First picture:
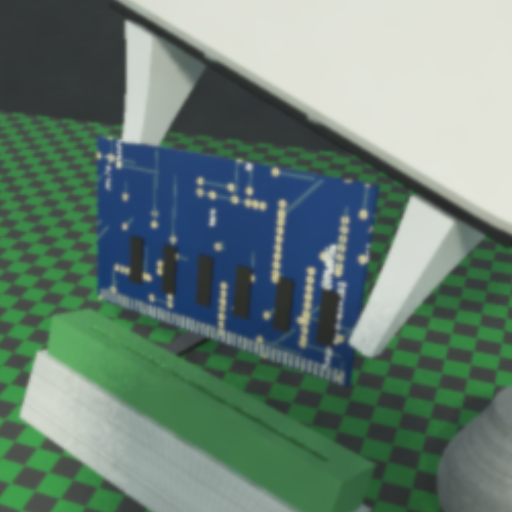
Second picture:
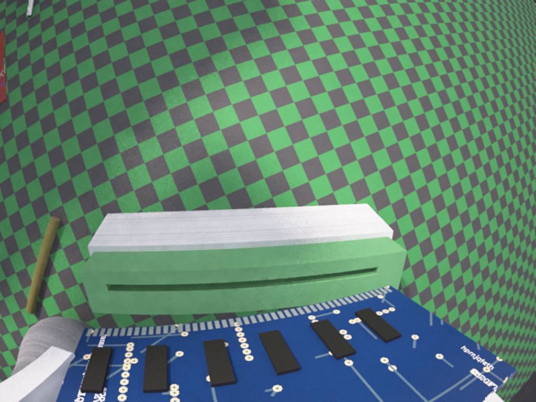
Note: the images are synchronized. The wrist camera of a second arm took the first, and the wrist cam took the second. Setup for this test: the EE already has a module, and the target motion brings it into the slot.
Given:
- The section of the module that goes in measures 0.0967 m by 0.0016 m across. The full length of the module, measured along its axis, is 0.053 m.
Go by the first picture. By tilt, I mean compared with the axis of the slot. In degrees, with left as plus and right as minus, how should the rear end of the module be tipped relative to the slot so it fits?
-9°

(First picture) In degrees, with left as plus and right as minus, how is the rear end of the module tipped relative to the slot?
+9°

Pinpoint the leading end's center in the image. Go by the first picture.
(208, 336)

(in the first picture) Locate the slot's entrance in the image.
(195, 385)

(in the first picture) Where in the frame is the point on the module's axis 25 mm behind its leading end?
(213, 256)

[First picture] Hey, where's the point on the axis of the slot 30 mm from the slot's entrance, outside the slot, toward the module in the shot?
(216, 295)

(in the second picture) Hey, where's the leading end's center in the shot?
(252, 317)

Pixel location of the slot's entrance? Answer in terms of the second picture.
(247, 285)

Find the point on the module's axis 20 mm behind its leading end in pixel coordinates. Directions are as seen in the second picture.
(274, 363)

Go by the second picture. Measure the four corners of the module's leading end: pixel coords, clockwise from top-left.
(92, 327), (384, 286), (383, 290), (94, 332)

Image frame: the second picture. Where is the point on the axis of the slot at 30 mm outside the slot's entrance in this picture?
(261, 350)

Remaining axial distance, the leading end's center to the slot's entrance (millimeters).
16.8 mm

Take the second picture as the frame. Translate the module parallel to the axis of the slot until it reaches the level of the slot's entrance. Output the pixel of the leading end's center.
(246, 285)

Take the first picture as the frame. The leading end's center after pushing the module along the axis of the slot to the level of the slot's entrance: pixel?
(196, 385)

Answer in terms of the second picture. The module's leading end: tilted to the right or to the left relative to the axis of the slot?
Left

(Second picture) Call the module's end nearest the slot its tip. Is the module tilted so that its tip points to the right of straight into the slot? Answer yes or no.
no
